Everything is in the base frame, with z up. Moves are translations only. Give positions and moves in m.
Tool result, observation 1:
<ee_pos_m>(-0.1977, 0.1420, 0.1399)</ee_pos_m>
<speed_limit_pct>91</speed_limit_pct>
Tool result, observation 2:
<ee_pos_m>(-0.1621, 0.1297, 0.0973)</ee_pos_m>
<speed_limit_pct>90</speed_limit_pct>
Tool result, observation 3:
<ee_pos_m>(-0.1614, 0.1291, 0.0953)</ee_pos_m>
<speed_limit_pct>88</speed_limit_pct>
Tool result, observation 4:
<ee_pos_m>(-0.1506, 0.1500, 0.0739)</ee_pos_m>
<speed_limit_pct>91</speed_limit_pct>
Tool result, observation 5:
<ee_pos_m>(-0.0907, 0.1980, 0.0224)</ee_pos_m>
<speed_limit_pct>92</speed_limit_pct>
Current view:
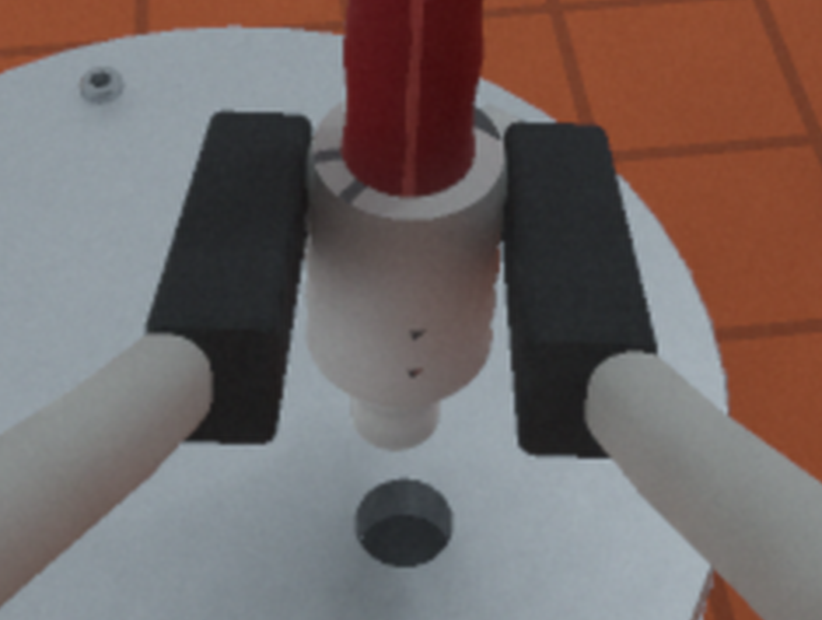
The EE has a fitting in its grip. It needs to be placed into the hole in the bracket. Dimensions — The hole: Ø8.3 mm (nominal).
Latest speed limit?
92%
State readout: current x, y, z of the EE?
(-0.0907, 0.1980, 0.0224)
